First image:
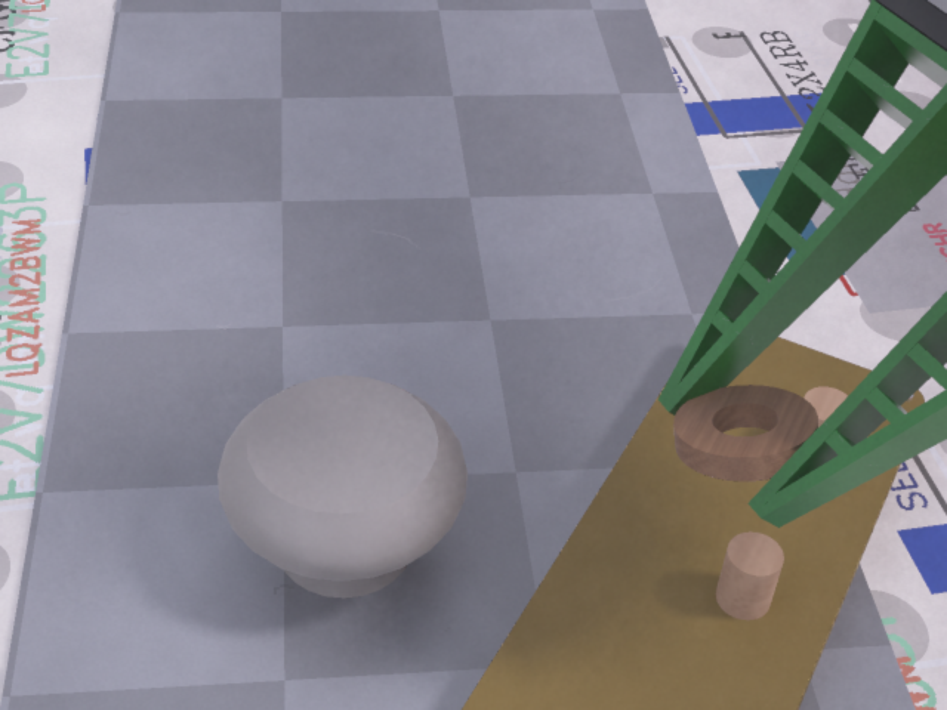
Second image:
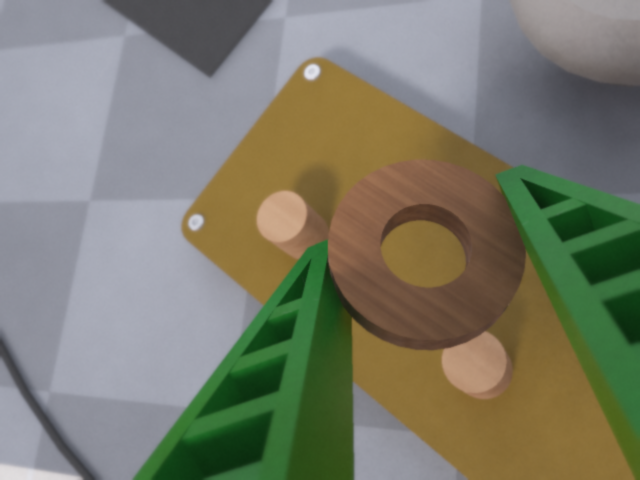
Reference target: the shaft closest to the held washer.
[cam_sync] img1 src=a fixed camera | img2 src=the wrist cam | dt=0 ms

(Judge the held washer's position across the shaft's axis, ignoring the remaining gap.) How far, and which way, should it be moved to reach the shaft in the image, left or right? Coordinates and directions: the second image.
2 mm right
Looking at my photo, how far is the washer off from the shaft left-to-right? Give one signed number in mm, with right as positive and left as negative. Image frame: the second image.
-2 mm
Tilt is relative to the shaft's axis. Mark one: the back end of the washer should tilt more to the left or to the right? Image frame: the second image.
left
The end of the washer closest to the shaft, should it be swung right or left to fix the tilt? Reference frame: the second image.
It should be swung right.
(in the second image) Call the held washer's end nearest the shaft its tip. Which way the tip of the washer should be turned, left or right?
It should be turned to the right.
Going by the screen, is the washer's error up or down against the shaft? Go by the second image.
The error is up on the screen.
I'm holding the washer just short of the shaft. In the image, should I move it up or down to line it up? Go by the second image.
down
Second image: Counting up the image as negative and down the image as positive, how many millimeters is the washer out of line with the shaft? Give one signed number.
-10 mm
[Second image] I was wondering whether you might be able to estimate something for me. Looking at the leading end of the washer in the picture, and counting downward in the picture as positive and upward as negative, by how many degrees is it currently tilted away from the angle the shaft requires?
+6°
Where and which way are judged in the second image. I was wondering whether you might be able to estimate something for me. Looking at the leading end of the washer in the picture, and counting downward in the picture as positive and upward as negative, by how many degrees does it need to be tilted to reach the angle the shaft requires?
-6°
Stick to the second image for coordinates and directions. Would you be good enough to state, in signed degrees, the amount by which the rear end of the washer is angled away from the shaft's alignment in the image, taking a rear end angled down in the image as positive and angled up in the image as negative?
-6°
